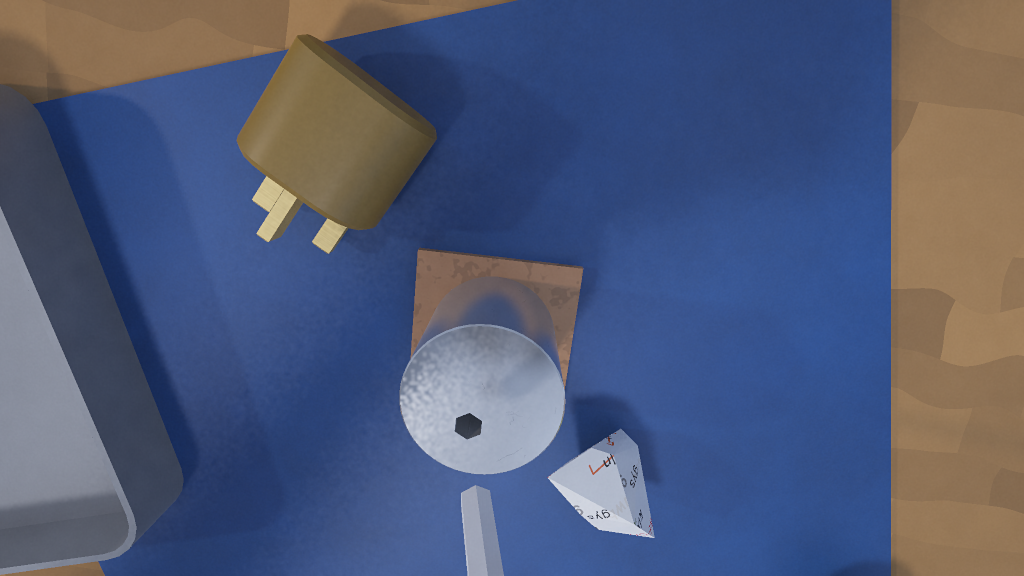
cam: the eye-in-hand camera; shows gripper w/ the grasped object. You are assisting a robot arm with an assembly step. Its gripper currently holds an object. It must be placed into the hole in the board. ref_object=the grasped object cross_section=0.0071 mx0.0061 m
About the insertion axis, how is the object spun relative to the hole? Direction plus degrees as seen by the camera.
CCW 5°
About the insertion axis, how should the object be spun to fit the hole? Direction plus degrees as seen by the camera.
CW 5°
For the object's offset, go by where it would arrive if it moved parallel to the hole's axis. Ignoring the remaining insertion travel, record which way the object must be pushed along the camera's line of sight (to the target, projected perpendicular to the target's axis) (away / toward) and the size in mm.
Toward, 1.5 mm
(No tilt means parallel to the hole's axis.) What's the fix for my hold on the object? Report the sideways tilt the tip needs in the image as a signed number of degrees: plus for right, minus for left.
11°
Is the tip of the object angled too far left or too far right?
Too far left
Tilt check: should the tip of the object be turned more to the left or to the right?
right
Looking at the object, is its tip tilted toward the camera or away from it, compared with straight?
toward
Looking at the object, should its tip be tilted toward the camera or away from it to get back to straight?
away
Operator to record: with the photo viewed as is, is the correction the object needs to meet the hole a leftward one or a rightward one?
Leftward
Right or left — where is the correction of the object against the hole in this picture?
Left
